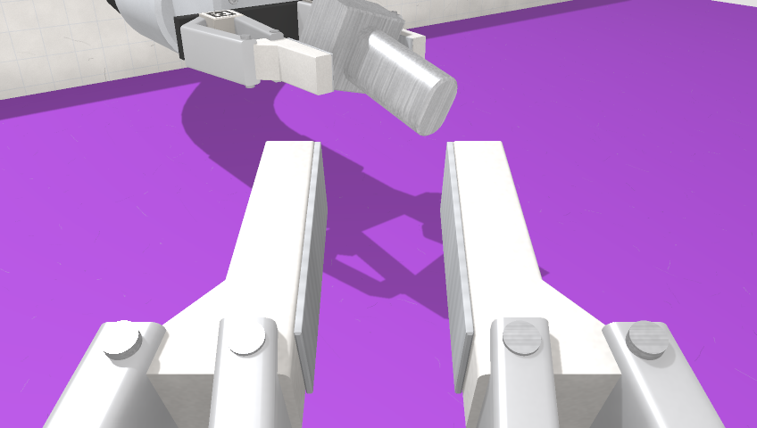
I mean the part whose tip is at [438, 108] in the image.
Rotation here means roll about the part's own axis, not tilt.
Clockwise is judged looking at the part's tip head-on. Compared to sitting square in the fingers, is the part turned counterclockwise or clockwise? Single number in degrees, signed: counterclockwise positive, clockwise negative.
-18

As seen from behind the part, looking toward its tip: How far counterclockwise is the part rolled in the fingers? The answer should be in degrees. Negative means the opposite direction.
18

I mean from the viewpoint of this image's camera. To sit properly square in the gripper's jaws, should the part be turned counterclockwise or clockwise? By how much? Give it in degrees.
counterclockwise, 18°

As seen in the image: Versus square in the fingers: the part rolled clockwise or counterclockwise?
clockwise
